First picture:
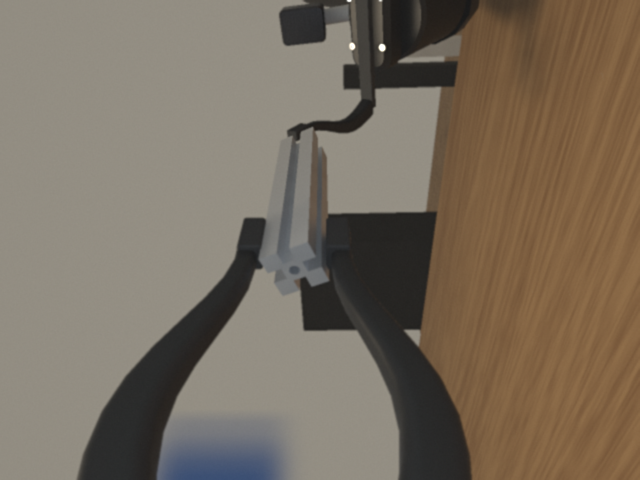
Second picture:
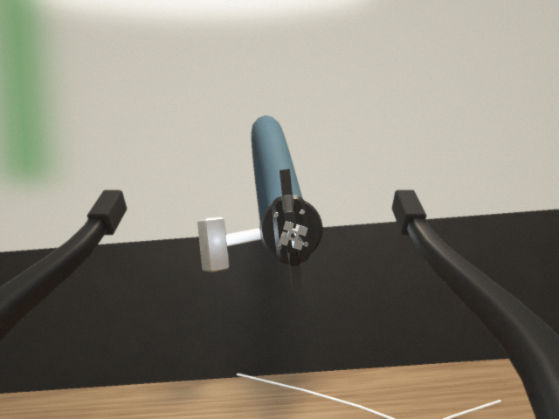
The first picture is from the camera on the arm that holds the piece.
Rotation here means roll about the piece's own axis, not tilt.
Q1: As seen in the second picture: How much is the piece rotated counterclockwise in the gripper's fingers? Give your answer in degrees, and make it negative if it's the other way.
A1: -23
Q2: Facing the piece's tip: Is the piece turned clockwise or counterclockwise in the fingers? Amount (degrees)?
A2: clockwise, 23°
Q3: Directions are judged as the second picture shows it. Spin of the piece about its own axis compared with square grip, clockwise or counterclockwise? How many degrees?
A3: clockwise, 23°
